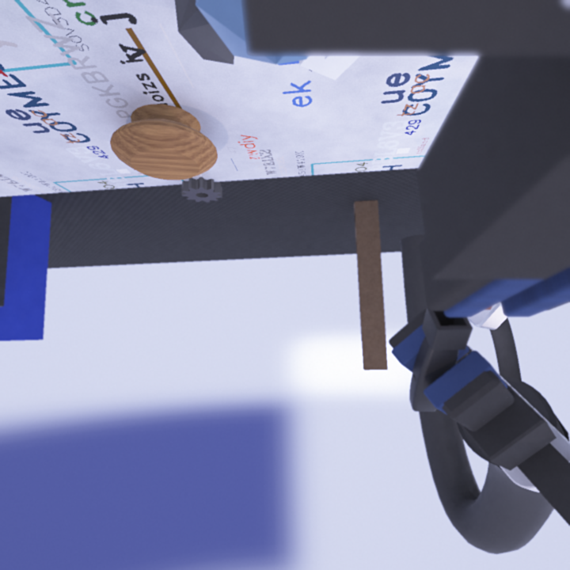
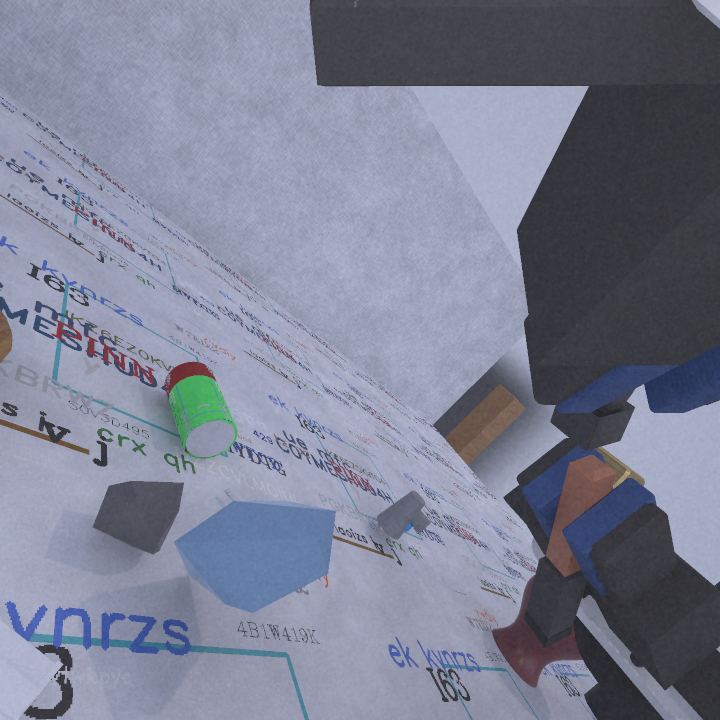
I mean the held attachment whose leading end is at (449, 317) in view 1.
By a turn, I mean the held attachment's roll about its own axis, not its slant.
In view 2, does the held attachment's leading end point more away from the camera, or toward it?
away
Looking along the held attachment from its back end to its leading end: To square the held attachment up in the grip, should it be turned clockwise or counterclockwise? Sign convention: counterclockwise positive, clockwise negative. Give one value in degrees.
-23
